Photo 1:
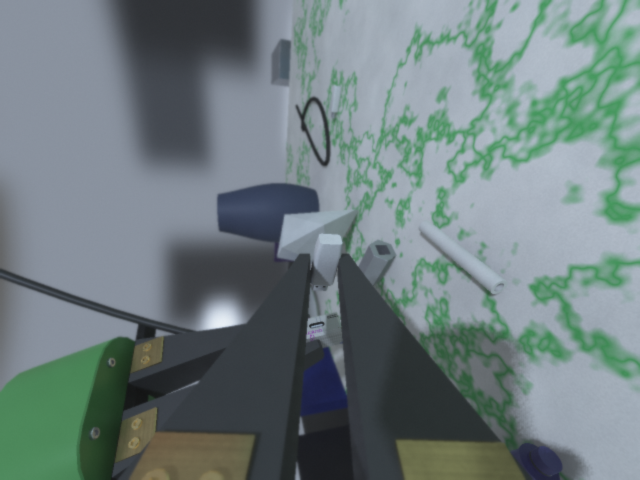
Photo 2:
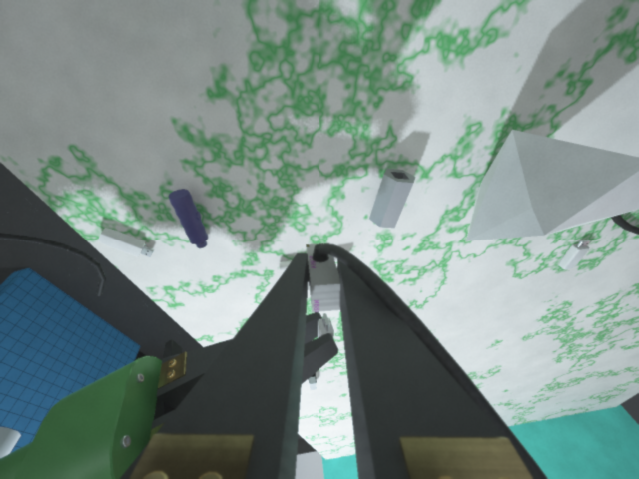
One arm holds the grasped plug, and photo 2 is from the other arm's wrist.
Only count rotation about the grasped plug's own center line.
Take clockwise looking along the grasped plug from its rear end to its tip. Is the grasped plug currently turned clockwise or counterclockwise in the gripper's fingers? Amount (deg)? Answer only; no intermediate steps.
Counterclockwise, 6 deg
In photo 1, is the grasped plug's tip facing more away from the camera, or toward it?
Away
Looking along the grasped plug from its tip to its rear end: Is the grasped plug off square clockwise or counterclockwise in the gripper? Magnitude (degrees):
Clockwise, 6 deg
